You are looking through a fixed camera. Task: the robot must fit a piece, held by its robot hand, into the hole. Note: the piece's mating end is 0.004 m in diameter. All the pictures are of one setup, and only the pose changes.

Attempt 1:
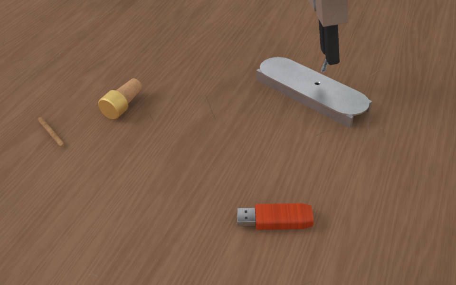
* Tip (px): (322, 70)
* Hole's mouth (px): (317, 83)
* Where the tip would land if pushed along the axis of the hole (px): (321, 80)
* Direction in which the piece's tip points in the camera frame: [-0.18, 0.66, 0.73]

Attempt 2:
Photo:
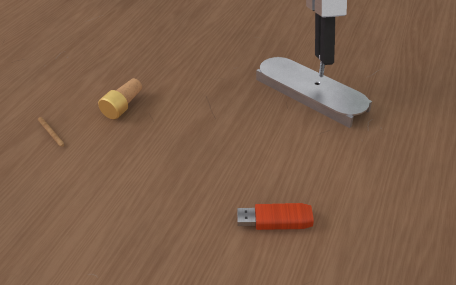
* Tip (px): (321, 76)
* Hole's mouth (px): (317, 83)
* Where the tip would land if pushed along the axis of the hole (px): (320, 84)
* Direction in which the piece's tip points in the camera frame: [0.02, 0.74, 0.67]

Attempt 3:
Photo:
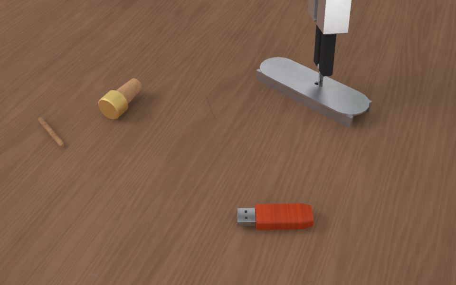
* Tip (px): (320, 86)
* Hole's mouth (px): (317, 83)
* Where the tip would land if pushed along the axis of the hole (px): (320, 86)
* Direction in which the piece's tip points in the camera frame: [0.02, 0.85, 0.53]

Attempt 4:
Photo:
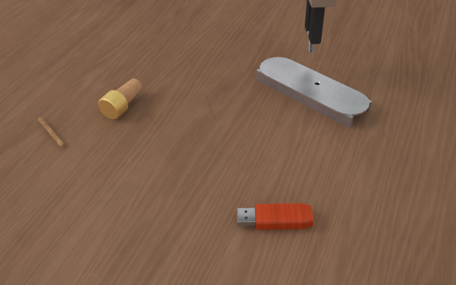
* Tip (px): (311, 51)
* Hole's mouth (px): (317, 83)
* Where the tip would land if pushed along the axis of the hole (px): (309, 62)
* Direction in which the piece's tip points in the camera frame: [0.08, 0.73, 0.68]

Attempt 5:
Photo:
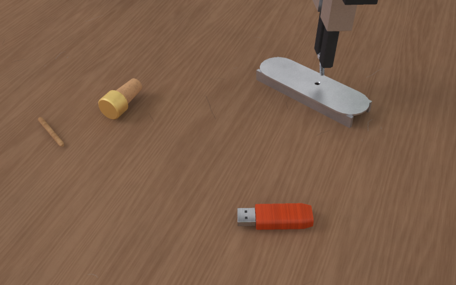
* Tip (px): (322, 74)
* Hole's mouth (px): (317, 83)
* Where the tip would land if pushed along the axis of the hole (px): (321, 82)
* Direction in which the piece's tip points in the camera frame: [0.13, 0.73, 0.67]

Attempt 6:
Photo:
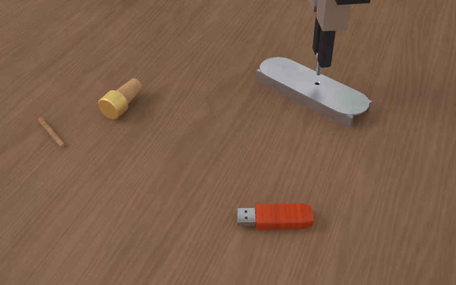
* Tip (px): (318, 74)
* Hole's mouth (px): (317, 83)
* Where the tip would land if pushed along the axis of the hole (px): (317, 83)
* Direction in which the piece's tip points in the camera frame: [0.02, 0.74, 0.67]

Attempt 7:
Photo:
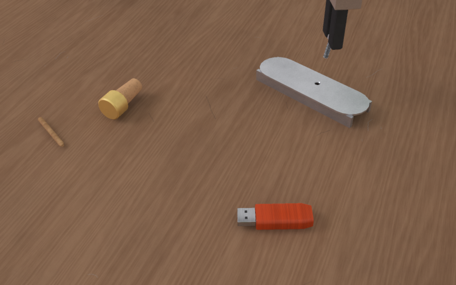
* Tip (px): (325, 57)
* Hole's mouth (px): (317, 83)
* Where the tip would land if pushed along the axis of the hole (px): (322, 85)
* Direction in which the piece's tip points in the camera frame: [-0.16, 0.74, 0.66]
